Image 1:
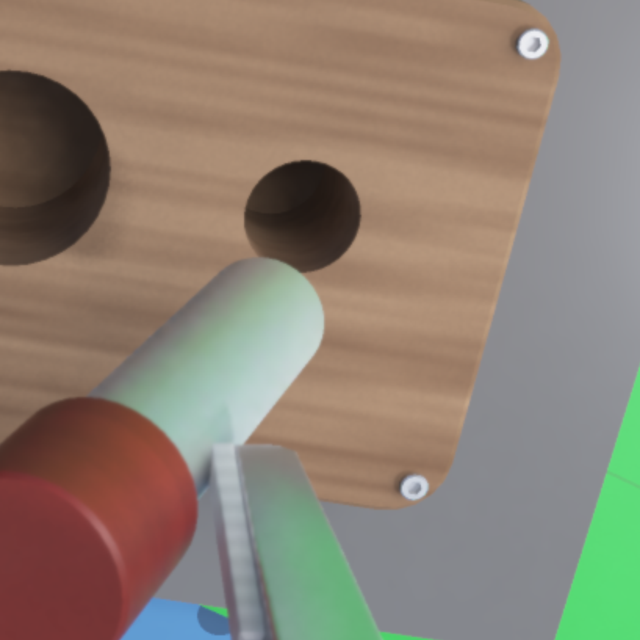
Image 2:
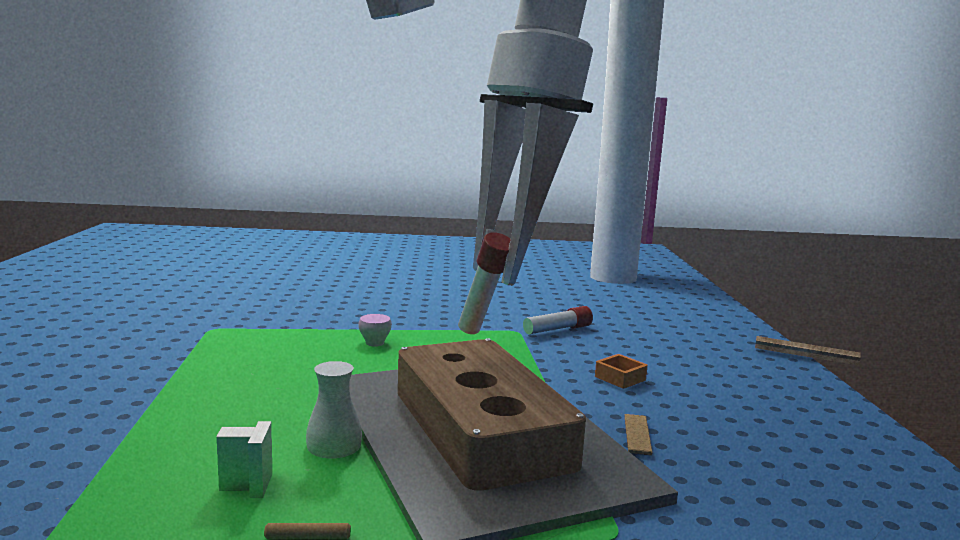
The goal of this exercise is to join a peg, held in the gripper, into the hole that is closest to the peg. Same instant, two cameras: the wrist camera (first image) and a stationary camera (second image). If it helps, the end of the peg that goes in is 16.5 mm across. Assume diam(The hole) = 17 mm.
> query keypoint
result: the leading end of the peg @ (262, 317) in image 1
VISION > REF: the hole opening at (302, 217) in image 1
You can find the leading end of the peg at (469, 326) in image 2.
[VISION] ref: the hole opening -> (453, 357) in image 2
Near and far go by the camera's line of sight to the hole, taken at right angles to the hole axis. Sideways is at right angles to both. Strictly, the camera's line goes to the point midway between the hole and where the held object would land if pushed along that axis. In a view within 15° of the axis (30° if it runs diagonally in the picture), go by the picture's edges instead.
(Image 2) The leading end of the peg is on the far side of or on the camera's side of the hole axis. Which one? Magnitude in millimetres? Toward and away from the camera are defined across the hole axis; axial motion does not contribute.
4.0 mm to the camera's side
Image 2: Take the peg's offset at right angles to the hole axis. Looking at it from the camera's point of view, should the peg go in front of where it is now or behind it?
behind
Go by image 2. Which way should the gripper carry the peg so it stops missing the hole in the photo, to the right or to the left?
It should carry it to the left.
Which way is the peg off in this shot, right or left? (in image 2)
It's off to the right.
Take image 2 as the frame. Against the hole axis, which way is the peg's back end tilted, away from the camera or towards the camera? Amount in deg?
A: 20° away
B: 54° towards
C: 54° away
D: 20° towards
D
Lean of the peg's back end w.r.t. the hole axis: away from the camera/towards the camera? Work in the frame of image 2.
towards
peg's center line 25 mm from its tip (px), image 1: (201, 384)
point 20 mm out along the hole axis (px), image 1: (325, 258)
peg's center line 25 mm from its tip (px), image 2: (478, 300)
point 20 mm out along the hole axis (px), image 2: (454, 331)
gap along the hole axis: 25.6 mm
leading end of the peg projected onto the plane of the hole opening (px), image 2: (467, 360)
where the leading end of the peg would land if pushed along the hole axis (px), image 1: (240, 259)
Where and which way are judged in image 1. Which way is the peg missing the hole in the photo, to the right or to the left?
It's missing it to the left.
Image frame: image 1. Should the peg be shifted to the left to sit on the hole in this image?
No
